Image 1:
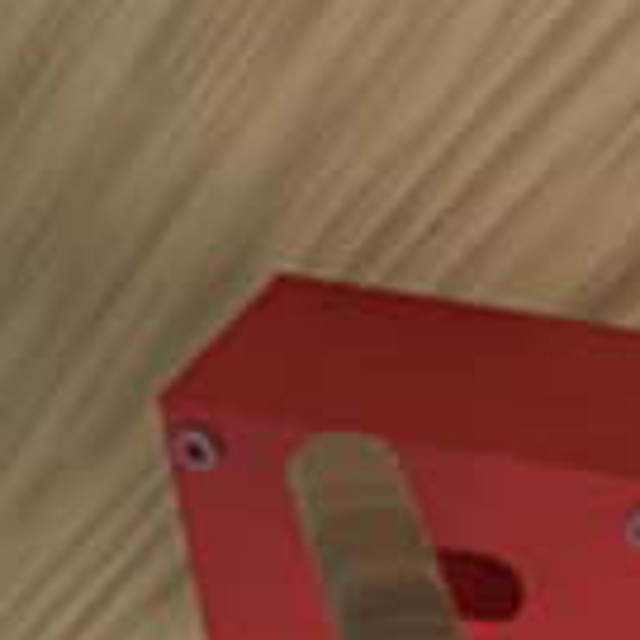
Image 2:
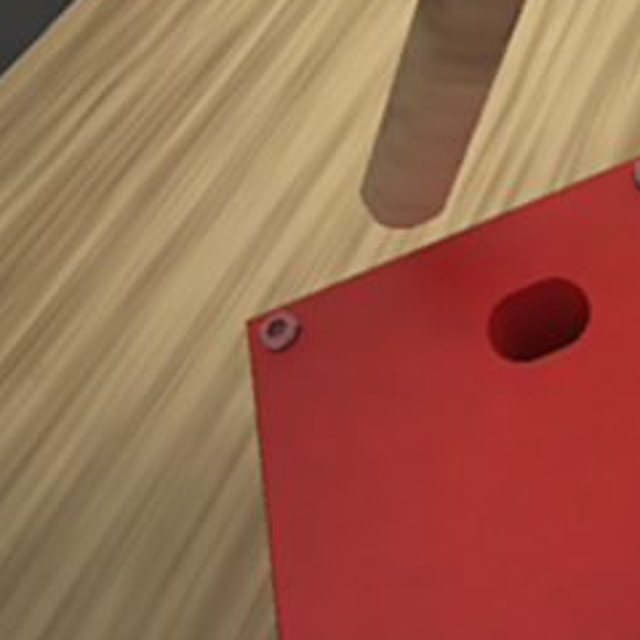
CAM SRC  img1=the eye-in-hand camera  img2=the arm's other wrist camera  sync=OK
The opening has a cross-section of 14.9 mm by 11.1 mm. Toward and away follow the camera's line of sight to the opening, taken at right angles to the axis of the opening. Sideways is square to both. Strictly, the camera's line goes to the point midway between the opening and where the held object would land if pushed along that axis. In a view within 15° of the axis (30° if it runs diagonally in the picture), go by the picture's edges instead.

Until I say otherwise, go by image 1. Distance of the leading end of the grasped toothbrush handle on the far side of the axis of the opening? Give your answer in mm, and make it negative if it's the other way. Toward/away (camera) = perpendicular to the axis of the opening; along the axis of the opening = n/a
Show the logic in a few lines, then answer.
Image 1: leading end at (337, 453), opening at (471, 586)
Image 2: leading end at (397, 214), opening at (538, 319)
Let g be the gap along the axis, d the offset away from image 1's camera, and s the offset to the right in image 1
s ≈ -22.6 mm
In image 1 it looks -5.4 mm out along the axis: 0.64 g + 0.77 d + 0.06 s = -5.4
In image 2 it looks 22.0 mm out along the axis: 0.51 g - 0.72 d - 0.47 s = 22.0
Solving: g = 6.9 mm, d = -10.9 mm
Answer: -10.9

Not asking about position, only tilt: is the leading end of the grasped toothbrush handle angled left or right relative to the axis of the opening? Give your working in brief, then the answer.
Leading end at (337, 453)
30 mm back along its center line: (387, 601)
If it were straight, that would be at (230, 591)
The difference has a component of 136.4 px right
At about 9.63 px/mm, that's 136.4 / 9.63 = 14.2 mm
Its tail end leans asin(14.2 / 30) = 28° that way, so its leading end points left
Answer: Left

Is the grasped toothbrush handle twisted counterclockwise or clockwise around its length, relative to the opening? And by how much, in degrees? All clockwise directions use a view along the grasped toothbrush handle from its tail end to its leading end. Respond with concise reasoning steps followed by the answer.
Across its leading end, its midline runs from (305, 454) to (369, 451)
Matched to the opening, that would run from (305, 457) to (369, 449)
So it's rolled about 5° clockwise
Answer: Clockwise, 5°
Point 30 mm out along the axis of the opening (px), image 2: (482, 191)
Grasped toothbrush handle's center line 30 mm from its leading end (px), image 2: (450, 60)
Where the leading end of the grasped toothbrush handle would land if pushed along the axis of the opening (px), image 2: (411, 240)
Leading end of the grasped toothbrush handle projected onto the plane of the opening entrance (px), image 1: (358, 425)
